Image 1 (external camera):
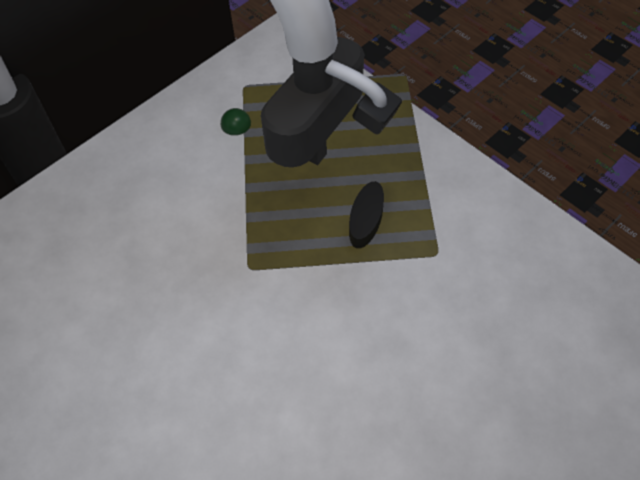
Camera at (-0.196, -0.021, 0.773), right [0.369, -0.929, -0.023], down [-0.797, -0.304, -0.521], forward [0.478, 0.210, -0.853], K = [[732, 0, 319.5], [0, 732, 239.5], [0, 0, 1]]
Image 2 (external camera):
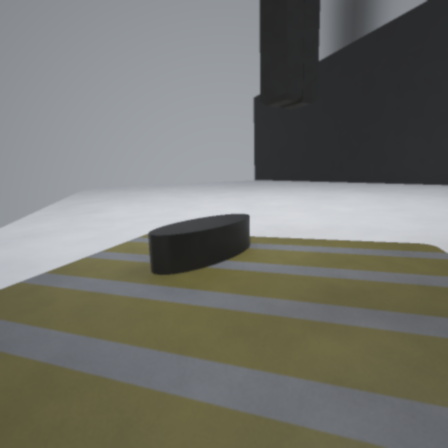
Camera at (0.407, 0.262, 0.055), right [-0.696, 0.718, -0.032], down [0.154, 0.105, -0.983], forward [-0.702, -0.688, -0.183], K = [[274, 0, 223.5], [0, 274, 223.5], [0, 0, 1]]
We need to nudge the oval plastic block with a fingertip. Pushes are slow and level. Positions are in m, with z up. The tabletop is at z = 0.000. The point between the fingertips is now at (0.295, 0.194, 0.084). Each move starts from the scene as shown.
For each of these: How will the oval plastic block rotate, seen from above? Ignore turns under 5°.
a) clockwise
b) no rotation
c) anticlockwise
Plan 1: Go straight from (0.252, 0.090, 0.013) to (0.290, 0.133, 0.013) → a
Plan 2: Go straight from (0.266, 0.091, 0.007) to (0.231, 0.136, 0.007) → a
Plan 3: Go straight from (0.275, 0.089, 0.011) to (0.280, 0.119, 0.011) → a
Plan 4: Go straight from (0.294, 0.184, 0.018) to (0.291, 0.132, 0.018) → a
